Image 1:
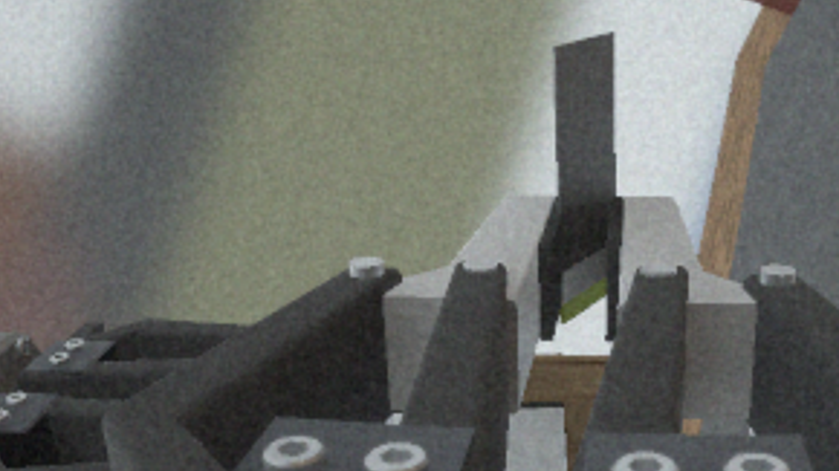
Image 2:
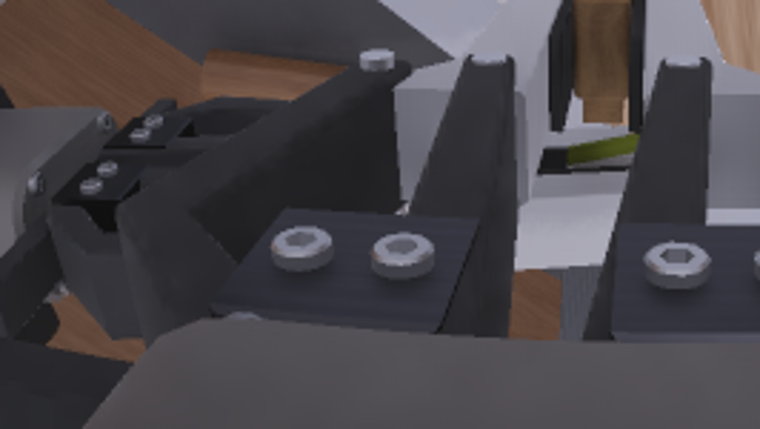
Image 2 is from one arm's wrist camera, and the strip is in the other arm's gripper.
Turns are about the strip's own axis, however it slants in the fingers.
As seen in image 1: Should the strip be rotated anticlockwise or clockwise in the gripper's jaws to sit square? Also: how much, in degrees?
anticlockwise, 30°

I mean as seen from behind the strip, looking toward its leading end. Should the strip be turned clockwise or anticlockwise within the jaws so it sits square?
anticlockwise

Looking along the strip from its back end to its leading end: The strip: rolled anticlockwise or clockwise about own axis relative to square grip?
clockwise

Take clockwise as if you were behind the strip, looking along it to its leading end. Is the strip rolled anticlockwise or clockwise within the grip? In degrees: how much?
clockwise, 30°
